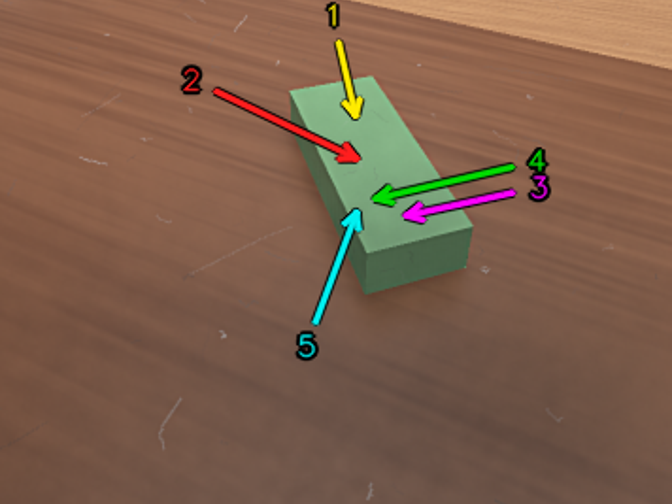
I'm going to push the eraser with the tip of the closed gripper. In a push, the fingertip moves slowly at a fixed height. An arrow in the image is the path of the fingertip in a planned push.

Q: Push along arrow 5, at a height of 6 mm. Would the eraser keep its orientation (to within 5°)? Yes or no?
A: No
